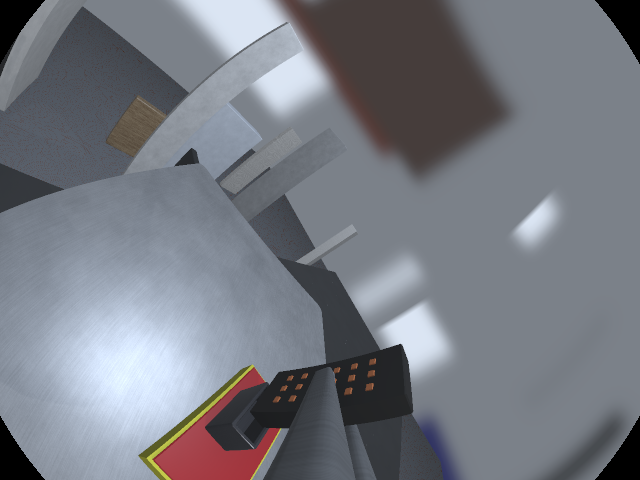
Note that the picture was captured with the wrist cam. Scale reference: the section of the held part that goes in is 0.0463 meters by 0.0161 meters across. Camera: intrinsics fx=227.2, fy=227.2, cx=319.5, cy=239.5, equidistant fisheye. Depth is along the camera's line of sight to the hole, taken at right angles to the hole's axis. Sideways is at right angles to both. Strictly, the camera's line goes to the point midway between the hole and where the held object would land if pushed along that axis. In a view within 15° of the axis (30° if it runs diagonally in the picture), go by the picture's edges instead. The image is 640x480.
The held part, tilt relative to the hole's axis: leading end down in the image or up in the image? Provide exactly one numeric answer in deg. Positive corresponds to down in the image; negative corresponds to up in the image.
-11.8
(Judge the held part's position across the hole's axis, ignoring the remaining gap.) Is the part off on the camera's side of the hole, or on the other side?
the other side
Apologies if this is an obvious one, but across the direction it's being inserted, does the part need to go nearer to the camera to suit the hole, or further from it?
nearer
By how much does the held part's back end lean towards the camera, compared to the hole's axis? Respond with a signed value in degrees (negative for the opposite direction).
0.5
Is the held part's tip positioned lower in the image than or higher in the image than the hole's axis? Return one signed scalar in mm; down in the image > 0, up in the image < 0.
-8.9
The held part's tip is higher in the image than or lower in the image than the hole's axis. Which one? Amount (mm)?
8.9 mm higher
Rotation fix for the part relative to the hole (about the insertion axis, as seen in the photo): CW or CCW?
CW
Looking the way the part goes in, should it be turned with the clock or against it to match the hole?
With it
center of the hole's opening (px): [261, 412]
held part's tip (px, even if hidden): [270, 398]
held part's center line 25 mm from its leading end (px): [299, 396]
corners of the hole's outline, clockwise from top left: [267, 386], [280, 402], [254, 443], [237, 424]
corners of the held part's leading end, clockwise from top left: [277, 373], [286, 386], [261, 425], [249, 411]
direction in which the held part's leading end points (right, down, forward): [-0.88, 0.39, 0.29]
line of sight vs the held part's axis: 50.5°
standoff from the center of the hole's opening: 4.7 mm
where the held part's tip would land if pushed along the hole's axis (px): [265, 399]
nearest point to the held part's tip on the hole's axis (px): [266, 411]
